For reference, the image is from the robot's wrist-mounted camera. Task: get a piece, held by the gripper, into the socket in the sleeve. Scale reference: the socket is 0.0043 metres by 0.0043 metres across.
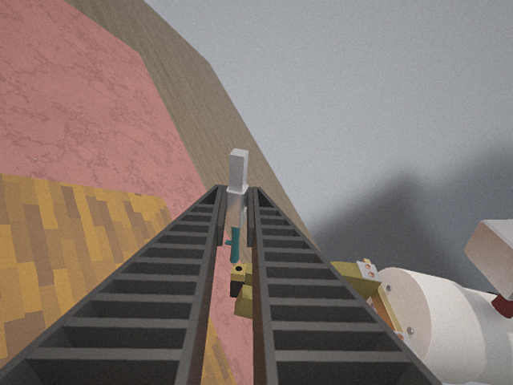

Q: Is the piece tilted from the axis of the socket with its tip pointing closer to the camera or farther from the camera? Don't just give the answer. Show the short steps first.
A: Tip at (234, 264)
50 mm back along its center line: (237, 197)
If it were straight, that would be at (238, 195)
The difference has a component of 2.2 px closer to the camera
At about 1.09 px/mm, that's 2.2 / 1.09 = 2.0 mm
Its rear end leans asin(2.0 / 50) = 2° that way, so its tip points farther from the camera
Final answer: farther
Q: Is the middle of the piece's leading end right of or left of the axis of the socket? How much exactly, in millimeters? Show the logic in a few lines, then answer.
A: Tip at (234, 264), socket at (238, 268)
Gap along the axis ≈ 9.8 mm
Pushed straight in, it lands at (233, 275)
Its miss has a component of 4.6 px left
Scale that way ≈ 1.57 px/mm
Offset = 4.6 / 1.57 = 2.9 mm
Final answer: left, 2.9 mm
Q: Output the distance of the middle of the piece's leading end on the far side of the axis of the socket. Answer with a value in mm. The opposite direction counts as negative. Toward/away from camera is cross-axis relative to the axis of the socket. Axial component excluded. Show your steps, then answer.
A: Tip at (234, 264), socket at (238, 268)
Gap along the axis ≈ 9.8 mm
Pushed straight in, it lands at (233, 275)
Its miss has a component of 7.4 px closer to the camera
Scale that way ≈ 1.24 px/mm
Offset = 7.4 / 1.24 = 6.0 mm
Final answer: -6.0
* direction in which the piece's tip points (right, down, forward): [-0.08, 0.82, 0.56]
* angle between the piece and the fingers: 87 degrees
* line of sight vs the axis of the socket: 42 degrees
